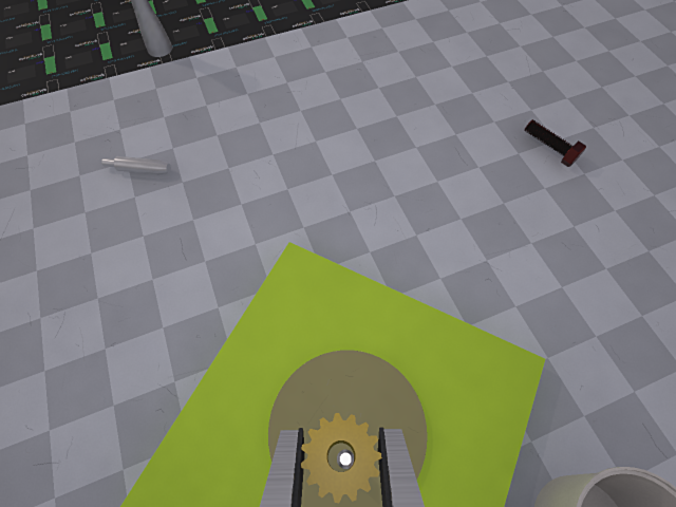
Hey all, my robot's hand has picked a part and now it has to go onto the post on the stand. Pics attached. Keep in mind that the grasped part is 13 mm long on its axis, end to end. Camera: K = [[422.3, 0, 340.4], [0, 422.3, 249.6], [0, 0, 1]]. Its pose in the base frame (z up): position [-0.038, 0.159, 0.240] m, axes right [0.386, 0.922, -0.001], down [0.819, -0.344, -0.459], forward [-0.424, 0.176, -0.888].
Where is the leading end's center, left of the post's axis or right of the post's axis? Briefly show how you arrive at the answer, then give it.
Leading end at (341, 457), post at (345, 459)
Gap along the axis ≈ 21.8 mm
Pushed straight on, it lands at (341, 458)
Its miss has a component of 4.5 px left
Scale that way ≈ 2.89 px/mm
Offset = 4.5 / 2.89 = 1.6 mm
Answer: left
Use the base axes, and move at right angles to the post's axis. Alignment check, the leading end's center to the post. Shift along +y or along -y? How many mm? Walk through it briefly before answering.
Move right ≈ 1.6 mm, along [0.39, 0.92, 0.00]
Move down in the image ≈ 0.0 mm, along [0.92, -0.39, 0.00]
y: 1.6 × 0.92 + 0.0 × -0.39 = 1.5 mm
Answer: +y, 1.5 mm
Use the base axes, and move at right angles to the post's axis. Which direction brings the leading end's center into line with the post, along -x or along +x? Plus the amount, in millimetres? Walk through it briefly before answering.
Move right ≈ 1.6 mm, along [0.39, 0.92, 0.00]
Move down in the image ≈ 0.0 mm, along [0.92, -0.39, 0.00]
x: 1.6 × 0.39 + 0.0 × 0.92 = 0.6 mm
Answer: +x, 0.6 mm
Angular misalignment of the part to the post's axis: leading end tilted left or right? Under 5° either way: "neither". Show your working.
Leading end at (341, 457)
10 mm back along its center line: (341, 456)
If it were straight, that would be at (341, 456)
The difference has a component of 0.1 px right
At about 3.59 px/mm, that's 0.1 / 3.59 = 0.0 mm
Its back end leans asin(0.0 / 10) = 0° that way
Answer: neither
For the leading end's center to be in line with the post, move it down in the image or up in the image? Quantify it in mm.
0.0 mm
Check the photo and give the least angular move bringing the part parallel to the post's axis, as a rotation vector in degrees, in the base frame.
[0, 0, 0]
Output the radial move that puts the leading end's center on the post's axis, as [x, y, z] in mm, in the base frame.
[0.6, 1.4, 0.0]
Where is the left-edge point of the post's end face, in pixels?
(340, 459)
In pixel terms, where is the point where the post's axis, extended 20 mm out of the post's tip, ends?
(346, 457)
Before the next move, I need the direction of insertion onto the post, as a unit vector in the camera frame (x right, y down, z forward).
[0.00, 0.46, 0.89]
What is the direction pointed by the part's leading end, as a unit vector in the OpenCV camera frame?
[0.00, 0.46, 0.89]
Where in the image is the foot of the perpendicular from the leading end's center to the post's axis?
(346, 457)
